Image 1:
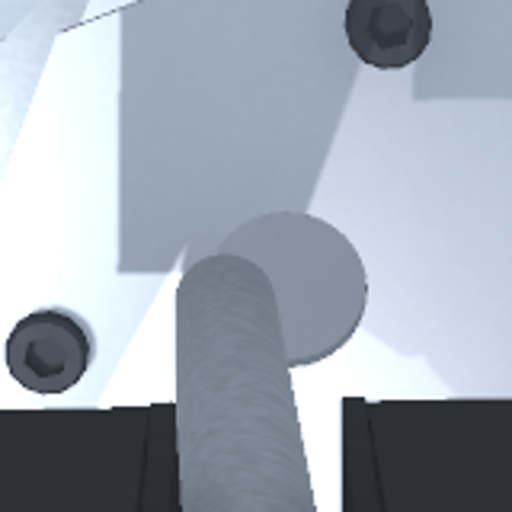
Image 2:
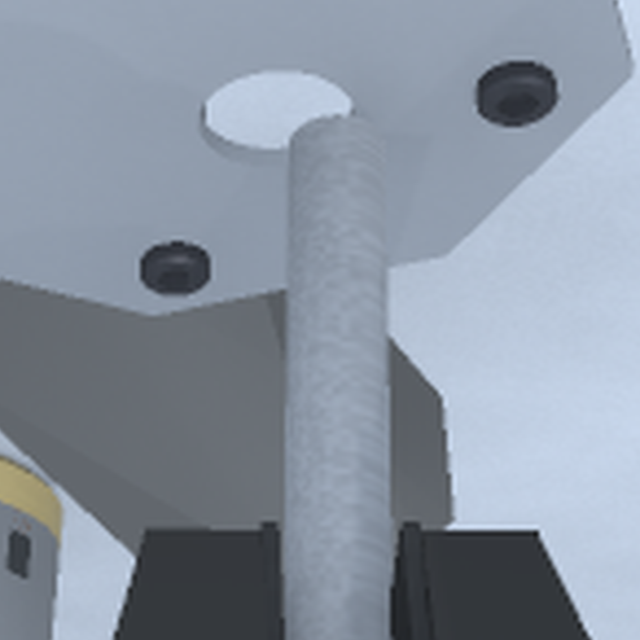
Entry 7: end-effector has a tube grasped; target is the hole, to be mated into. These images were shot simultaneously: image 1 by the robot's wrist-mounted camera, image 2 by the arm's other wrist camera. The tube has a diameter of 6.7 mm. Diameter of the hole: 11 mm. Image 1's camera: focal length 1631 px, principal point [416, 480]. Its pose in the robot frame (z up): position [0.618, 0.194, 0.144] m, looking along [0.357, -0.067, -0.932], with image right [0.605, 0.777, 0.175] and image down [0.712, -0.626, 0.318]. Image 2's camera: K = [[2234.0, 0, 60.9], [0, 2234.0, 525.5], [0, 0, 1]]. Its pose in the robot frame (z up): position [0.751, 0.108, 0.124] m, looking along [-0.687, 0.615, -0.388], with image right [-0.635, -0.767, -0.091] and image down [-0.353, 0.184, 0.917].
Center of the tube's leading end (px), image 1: [225, 303]
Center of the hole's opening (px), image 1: [286, 291]
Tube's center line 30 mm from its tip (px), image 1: [244, 491]
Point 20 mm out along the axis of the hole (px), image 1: [295, 391]
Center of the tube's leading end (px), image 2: [336, 145]
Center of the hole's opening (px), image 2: [276, 121]
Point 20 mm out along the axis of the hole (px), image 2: [285, 364]
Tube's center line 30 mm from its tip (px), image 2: [338, 521]
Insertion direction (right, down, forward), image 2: [0.02, -0.89, 0.46]
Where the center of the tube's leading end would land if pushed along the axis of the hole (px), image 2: [335, 119]
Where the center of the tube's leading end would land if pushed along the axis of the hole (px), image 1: [225, 294]

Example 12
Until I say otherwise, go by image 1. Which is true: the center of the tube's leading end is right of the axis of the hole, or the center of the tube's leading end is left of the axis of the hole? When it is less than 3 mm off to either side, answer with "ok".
Left

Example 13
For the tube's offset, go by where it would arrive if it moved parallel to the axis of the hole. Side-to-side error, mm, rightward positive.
-4.1 mm

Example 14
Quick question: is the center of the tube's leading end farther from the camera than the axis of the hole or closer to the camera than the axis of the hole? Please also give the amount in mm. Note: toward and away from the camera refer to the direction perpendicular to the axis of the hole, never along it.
Farther, 0.1 mm

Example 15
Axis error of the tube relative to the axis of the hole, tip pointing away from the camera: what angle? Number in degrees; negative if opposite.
-1

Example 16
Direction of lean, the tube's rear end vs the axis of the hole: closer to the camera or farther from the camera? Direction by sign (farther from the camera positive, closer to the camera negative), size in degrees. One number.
1
